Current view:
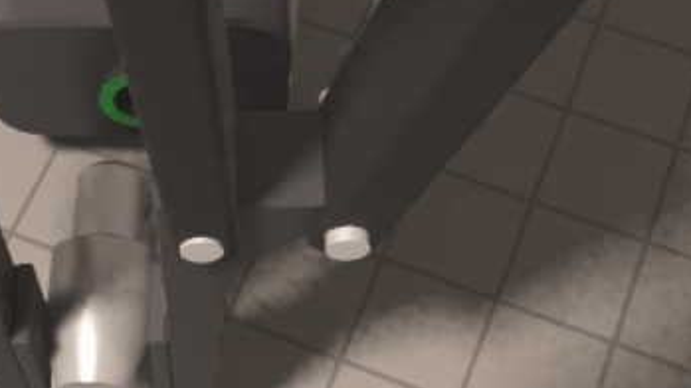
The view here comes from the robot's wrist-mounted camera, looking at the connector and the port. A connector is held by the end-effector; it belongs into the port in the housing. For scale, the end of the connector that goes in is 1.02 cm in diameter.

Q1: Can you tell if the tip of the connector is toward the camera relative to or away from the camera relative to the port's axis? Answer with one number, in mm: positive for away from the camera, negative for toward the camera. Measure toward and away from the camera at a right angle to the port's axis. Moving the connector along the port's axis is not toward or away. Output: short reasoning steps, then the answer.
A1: Tip at [112, 172], port at [146, 101]
Gap along the axis ≈ 16.6 mm
Pushed straight in, it lands at [116, 77]
Its miss has a component of 22.4 px toward the camera
Scale that way ≈ 3.69 px/mm
Offset = 22.4 / 3.69 = 6.1 mm
=> -6.1

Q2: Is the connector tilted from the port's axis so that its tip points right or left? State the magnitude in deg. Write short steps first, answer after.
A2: Tip at [112, 172]
30 mm back along its center line: [97, 362]
If it were straight, that would be at [105, 360]
The difference has a component of 8.0 px left
At about 7.21 px/mm, that's 8.0 / 7.21 = 1.1 mm
Its back end leans asin(1.1 / 30) = 2° that way, so its tip points right
=> Right, 2°

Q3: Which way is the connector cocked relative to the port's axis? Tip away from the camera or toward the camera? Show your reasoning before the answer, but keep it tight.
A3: Tip at [112, 172]
30 mm back along its center line: [97, 362]
If it were straight, that would be at [105, 360]
The difference has a component of 2.7 px away from the camera
At about 2.61 px/mm, that's 2.7 / 2.61 = 1.0 mm
Its back end leans asin(1.0 / 30) = 2° that way, so its tip points toward the camera
=> Toward
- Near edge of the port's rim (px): [147, 82]
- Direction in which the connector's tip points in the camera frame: [0.04, -0.94, 0.34]
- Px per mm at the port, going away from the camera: 3.6
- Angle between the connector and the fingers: 92°
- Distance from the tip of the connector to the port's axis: 7.7 mm
